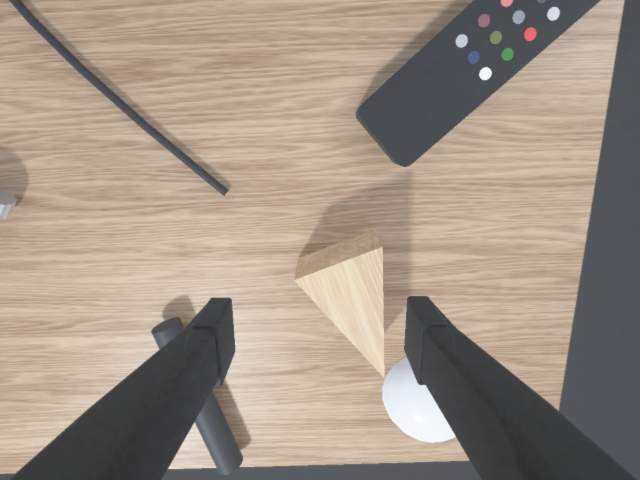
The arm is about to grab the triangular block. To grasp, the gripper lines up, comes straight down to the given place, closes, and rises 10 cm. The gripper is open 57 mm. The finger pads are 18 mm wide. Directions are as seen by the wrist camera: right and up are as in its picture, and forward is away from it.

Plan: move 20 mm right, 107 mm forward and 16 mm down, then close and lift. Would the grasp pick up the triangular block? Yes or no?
No

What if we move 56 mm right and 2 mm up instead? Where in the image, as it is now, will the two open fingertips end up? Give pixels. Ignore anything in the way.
(402, 320) and (573, 319)

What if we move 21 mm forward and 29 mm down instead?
(246, 389) and (393, 387)
